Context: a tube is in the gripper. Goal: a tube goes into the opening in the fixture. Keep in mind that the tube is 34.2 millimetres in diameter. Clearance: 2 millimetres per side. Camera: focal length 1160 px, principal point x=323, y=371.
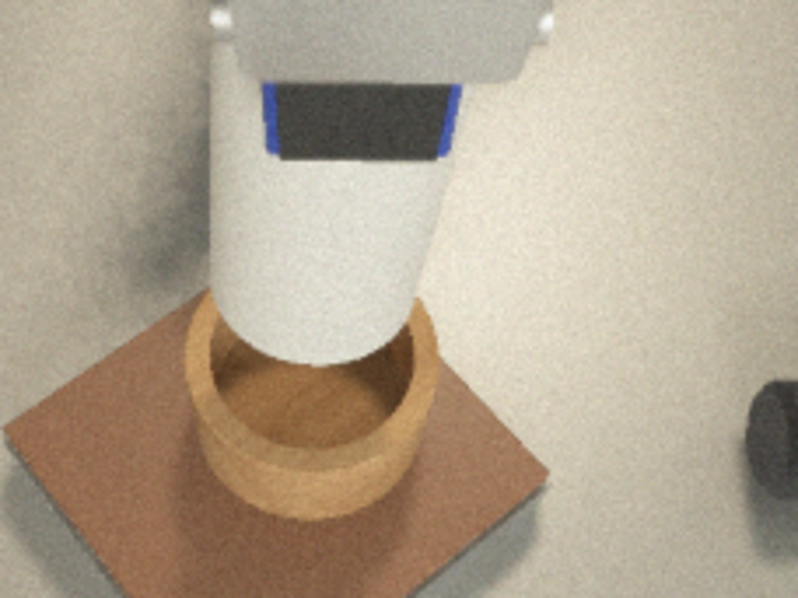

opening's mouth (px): x=312, y=353
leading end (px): x=313, y=274
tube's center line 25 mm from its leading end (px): x=327, y=177
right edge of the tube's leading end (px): x=416, y=283
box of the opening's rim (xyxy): [209, 263, 414, 449]
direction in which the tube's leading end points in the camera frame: [-0.09, 0.49, 0.87]
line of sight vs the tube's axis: 35 degrees
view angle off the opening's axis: 25 degrees
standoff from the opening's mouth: 27 mm
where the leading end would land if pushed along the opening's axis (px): x=310, y=347
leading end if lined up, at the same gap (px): x=316, y=281

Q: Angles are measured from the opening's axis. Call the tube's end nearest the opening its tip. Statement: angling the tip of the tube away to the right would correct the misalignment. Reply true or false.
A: true

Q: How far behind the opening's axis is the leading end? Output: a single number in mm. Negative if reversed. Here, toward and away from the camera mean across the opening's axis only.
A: 1

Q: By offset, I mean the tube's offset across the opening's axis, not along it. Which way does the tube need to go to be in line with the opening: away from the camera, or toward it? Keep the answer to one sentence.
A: It needs to go toward the camera.
